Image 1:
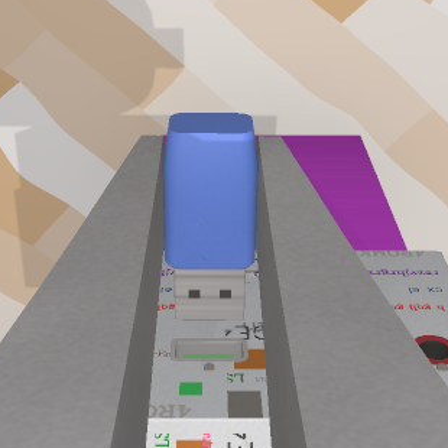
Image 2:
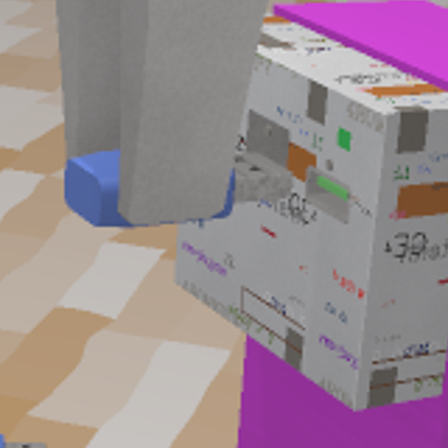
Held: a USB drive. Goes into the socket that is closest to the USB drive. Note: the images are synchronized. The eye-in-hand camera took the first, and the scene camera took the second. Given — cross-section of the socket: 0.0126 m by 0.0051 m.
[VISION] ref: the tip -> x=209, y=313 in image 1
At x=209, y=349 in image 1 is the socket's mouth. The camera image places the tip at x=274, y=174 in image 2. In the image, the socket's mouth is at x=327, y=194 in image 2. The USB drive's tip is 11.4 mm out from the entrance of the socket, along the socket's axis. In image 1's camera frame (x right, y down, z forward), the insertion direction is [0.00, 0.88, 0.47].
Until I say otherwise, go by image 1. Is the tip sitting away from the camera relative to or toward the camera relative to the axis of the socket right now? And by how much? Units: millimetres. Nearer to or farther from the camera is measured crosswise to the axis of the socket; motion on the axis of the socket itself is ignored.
Toward, 5 mm

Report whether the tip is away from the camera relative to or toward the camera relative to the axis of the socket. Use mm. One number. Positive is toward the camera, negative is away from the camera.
5
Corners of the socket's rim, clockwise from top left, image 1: x=175, y=341, x=242, y=341, x=243, y=358, x=174, y=358
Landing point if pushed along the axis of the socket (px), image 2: x=330, y=169
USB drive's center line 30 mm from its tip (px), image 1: x=210, y=158
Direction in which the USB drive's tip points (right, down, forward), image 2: [0.82, -0.16, 0.54]
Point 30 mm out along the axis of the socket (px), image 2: x=177, y=209

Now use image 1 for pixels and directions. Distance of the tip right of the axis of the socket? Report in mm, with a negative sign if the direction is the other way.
0

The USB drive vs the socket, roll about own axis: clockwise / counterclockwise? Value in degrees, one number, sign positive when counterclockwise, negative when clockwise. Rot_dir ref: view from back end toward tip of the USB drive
-1
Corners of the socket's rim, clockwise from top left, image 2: x=309, y=169, x=348, y=191, x=346, y=219, x=307, y=197
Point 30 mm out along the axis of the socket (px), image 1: x=210, y=208
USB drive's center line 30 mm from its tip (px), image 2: x=116, y=189
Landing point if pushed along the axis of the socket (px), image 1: x=209, y=365
